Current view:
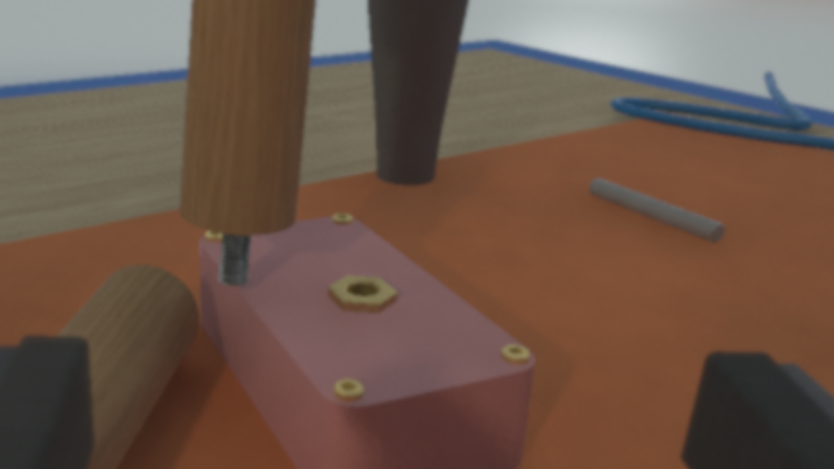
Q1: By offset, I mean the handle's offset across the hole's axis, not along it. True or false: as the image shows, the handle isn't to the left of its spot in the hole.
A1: False
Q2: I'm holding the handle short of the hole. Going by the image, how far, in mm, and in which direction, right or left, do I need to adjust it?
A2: 34.5 mm, right
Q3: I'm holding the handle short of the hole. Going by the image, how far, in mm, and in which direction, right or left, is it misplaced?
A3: 34.5 mm, left
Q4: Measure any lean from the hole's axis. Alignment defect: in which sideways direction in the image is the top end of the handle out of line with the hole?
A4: Right
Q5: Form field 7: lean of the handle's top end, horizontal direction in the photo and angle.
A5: Right, 4°
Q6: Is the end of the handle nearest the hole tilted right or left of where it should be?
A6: left
